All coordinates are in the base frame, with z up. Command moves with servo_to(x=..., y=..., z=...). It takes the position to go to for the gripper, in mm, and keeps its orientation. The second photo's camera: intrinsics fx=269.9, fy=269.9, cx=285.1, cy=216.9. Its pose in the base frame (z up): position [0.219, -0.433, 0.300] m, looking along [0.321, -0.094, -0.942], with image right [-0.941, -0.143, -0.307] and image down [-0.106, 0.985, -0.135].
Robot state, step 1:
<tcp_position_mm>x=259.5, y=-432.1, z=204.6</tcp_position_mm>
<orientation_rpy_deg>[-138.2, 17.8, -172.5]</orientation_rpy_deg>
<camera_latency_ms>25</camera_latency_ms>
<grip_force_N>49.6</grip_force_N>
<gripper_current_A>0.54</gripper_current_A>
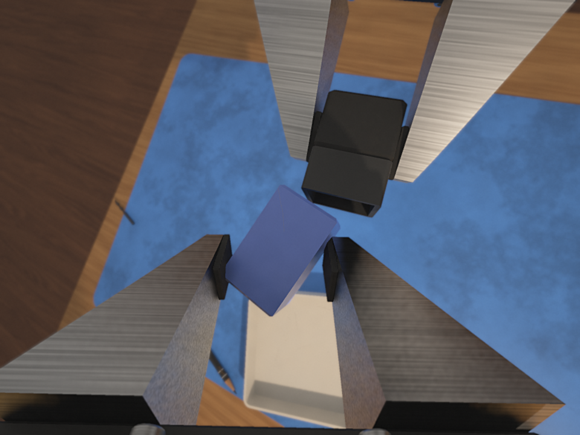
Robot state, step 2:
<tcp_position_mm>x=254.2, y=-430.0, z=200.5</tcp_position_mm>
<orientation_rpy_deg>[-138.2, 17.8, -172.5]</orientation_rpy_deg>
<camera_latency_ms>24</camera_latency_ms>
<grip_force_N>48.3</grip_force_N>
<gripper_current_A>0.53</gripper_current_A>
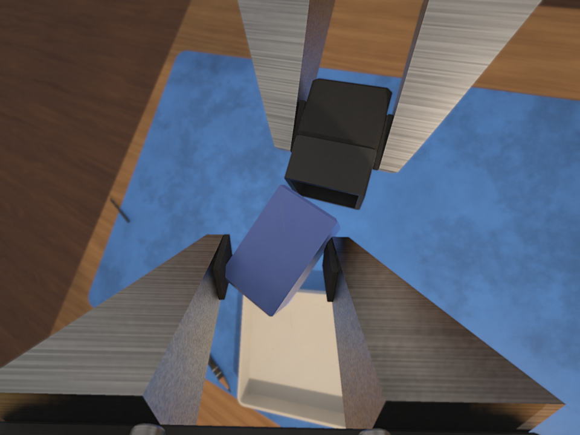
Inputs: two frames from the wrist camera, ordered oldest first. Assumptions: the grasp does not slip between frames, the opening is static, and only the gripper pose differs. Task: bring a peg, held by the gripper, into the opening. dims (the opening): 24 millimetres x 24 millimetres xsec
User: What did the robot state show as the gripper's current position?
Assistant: x=254.2, y=-430.0, z=200.5
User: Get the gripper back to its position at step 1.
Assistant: servo_to(x=259.5, y=-432.1, z=204.6)
